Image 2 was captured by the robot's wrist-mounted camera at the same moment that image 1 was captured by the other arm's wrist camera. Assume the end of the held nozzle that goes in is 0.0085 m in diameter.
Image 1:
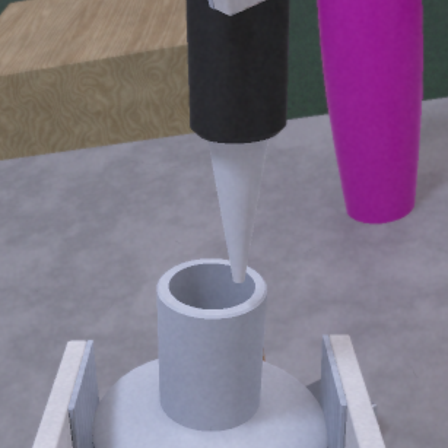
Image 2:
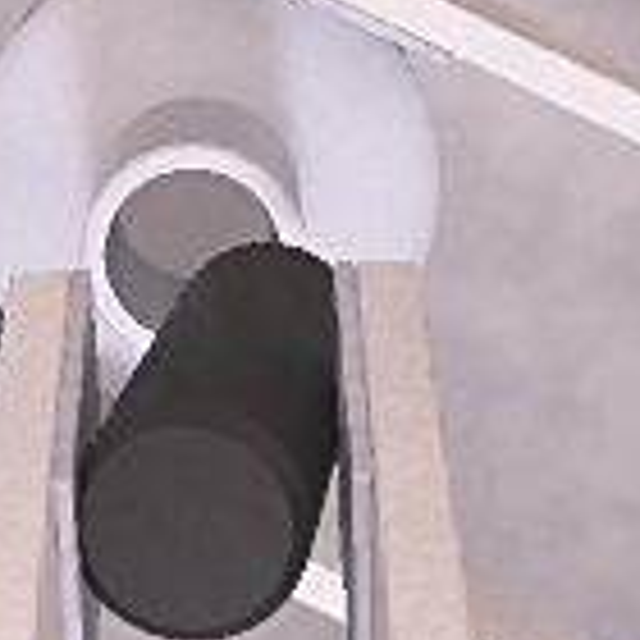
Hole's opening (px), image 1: (211,285)
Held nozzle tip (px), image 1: (238,280)
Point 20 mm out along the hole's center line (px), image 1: (214,169)
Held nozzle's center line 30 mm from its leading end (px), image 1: (237,73)
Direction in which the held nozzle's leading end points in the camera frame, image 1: [0.06, 0.86, 0.50]
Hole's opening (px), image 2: (192,255)
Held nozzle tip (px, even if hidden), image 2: (298,264)
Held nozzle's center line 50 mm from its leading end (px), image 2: (221,446)
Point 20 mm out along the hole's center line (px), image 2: (187,316)
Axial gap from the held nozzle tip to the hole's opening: 5 mm
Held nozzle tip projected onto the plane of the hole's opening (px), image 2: (297,249)
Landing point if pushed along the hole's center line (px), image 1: (237,310)
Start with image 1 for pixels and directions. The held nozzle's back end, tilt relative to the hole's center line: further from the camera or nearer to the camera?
Further
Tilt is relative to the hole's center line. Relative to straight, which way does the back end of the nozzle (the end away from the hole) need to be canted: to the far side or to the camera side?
Camera side
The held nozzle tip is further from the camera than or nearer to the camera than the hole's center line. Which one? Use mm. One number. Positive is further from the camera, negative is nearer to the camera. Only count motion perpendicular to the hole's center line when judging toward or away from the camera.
-7
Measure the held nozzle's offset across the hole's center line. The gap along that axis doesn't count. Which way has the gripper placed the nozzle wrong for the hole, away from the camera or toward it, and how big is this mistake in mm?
Toward the camera, 7 mm.
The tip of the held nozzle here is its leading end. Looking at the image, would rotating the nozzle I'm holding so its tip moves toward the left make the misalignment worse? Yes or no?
No
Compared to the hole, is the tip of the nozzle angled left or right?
Right.
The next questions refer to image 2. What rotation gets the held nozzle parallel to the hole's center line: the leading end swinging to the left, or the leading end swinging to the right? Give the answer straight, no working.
Left
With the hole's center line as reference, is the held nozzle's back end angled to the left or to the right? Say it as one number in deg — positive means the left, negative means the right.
+6
